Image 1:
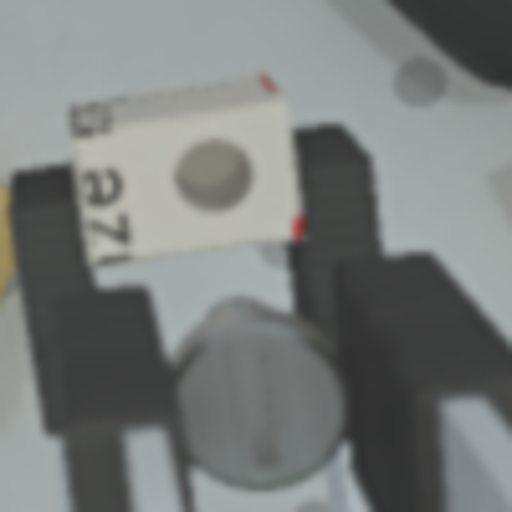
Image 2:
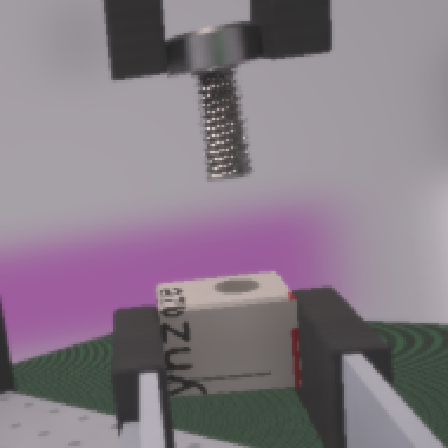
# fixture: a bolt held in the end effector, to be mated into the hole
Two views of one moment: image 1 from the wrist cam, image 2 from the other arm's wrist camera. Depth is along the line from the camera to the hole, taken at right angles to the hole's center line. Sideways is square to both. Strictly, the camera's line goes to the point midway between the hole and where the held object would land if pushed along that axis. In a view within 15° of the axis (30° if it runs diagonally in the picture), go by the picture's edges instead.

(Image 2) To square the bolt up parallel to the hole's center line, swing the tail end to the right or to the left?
right
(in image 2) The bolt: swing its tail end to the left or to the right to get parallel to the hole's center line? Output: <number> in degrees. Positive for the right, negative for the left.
3
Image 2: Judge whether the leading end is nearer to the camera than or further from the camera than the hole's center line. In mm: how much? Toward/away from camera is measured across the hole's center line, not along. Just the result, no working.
nearer, 13.2 mm
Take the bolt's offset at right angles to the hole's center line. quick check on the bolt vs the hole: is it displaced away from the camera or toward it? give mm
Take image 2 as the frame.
toward the camera, 13.2 mm
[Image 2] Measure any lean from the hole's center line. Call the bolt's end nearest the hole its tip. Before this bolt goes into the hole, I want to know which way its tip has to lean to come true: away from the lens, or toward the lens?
Away from the lens
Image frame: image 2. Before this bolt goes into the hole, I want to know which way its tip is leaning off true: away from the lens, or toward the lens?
Toward the lens
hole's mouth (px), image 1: (213, 176)
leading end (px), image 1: (240, 332)
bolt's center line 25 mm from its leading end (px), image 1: (255, 397)
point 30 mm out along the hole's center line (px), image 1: (238, 233)
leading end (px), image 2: (229, 176)
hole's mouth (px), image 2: (236, 286)
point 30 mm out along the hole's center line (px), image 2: (226, 159)
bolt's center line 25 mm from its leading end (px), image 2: (213, 53)
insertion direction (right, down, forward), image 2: [0.15, 0.96, 0.25]
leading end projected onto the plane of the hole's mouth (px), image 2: (240, 304)
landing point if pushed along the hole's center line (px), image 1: (217, 266)
